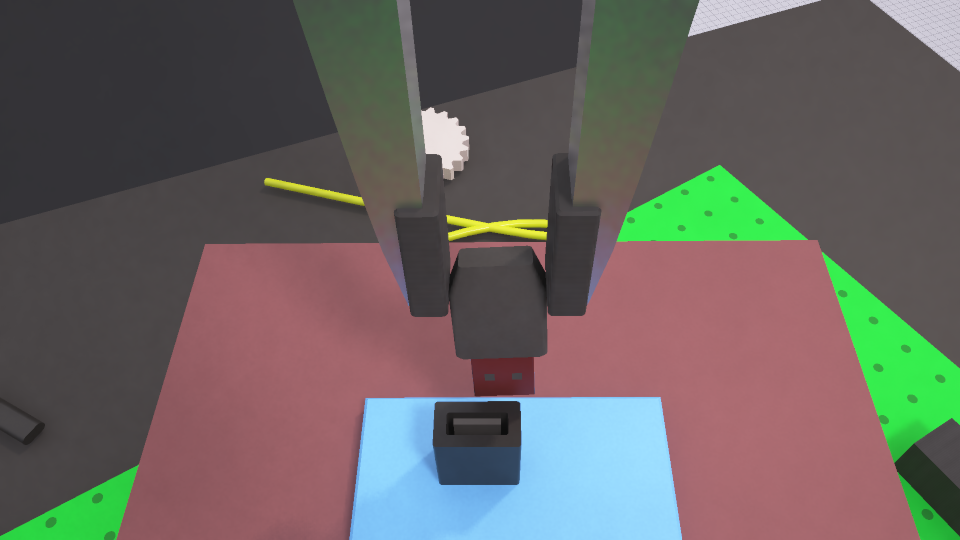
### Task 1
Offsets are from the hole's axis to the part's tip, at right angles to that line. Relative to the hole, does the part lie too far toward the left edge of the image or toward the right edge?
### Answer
It lies too far toward the right edge.
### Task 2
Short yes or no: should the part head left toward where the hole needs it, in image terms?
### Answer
Yes
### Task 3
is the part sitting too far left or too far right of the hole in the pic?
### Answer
too far right
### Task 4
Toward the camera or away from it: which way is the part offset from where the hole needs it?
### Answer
Away
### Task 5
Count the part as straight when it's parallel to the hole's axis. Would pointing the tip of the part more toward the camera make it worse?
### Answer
Yes
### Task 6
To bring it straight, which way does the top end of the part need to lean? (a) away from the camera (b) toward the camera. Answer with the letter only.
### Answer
b
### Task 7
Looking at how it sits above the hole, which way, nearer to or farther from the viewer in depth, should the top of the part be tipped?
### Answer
Toward the viewer
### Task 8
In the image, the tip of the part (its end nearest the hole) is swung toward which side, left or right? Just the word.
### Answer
right
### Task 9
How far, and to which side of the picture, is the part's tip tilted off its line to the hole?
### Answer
3° to the right
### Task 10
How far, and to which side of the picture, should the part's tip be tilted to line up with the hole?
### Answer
3° to the left
